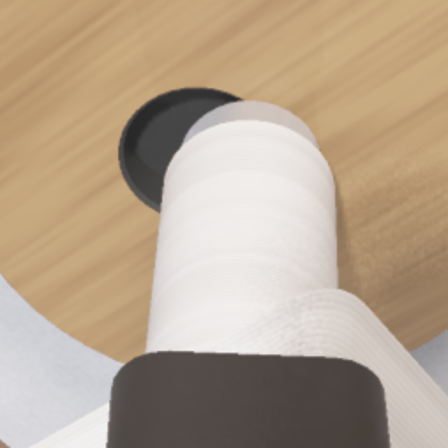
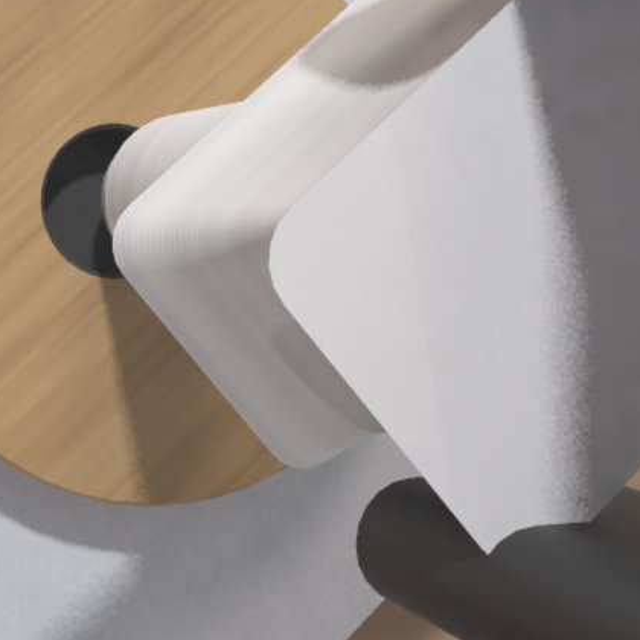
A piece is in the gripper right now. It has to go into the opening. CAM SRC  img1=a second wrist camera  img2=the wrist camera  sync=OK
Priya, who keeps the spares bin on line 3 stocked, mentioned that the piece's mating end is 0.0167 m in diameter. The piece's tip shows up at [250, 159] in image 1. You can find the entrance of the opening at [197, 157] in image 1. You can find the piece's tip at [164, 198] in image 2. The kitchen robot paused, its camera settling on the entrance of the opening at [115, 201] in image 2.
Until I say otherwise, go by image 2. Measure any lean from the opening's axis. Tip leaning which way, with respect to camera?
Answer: Away from the camera.
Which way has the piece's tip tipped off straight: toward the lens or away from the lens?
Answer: Away from the lens, by 2°.
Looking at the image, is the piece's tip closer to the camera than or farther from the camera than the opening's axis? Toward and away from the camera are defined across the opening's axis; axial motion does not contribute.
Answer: farther
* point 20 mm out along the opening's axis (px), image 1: [194, 262]
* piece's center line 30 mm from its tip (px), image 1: [243, 324]
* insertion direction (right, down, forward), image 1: [0.00, -0.73, 0.69]
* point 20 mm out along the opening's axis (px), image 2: [179, 201]
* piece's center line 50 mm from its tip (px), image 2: [371, 197]
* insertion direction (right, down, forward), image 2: [-0.26, 0.00, 0.96]
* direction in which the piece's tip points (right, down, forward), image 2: [-0.23, 0.00, 0.97]
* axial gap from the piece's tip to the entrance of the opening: 0 mm
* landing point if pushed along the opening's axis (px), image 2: [163, 198]
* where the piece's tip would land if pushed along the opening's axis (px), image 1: [250, 157]
